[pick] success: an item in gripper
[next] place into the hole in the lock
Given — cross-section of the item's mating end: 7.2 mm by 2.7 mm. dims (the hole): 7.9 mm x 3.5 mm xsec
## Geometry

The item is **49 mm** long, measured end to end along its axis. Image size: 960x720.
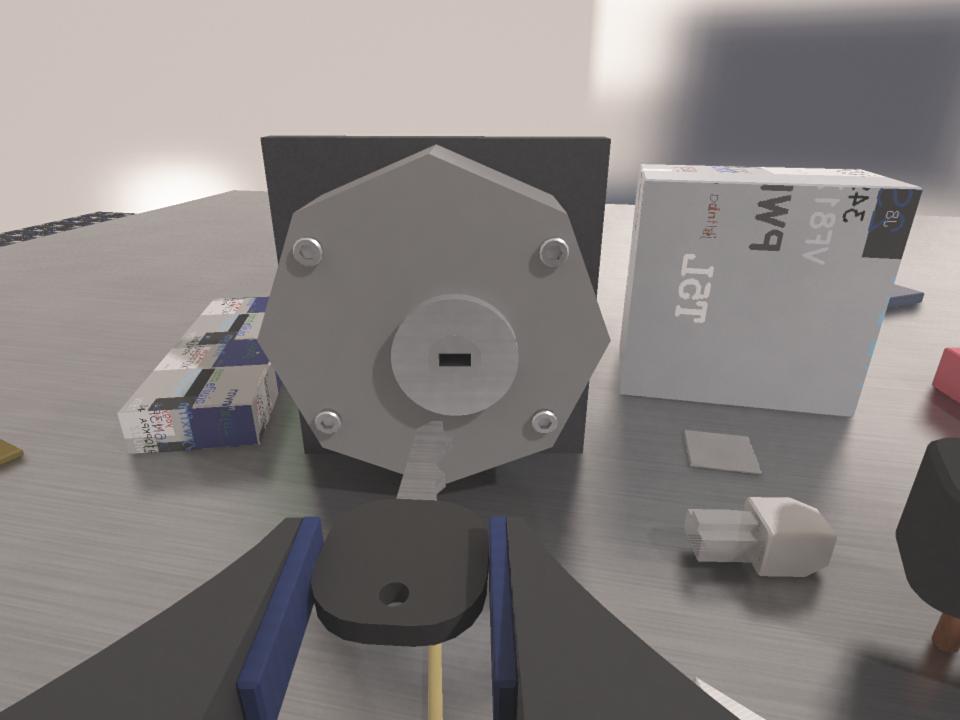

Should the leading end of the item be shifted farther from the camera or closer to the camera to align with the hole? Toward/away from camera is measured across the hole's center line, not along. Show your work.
Tip at [437, 426], hole at [454, 360]
Gap along the axis ≈ 29.4 mm
Pushed straight in, it lands at [444, 365]
Its miss has a component of 6.7 px farther from the camera
Scale that way ≈ 3.69 px/mm
Offset = 6.7 / 3.69 = 1.8 mm
Final answer: Closer
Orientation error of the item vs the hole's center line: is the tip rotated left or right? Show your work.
Tip at [437, 426]
30 mm back along its center line: [412, 530]
If it were straight, that would be at [426, 526]
The difference has a component of 13.2 px left
At about 6.48 px/mm, that's 13.2 / 6.48 = 2.0 mm
Its rear end leans asin(2.0 / 30) = 4° that way, so its tip points right
Final answer: Right
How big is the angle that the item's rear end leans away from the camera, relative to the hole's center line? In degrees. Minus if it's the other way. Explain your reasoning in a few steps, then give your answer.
If it were straight, the item would be seen about 31° from end-on
It's seen about 33° from end-on
Its rear end leans 33 - 31 = 2° farther from the camera, so its tip points closer to the camera
Final answer: 2
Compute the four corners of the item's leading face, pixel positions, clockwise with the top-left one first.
[432, 420], [442, 421], [443, 432], [432, 432]
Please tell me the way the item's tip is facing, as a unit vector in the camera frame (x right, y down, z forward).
[0.06, -0.43, 0.90]
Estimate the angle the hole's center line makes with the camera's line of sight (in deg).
24
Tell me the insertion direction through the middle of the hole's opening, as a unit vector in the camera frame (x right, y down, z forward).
[-0.01, -0.41, 0.91]
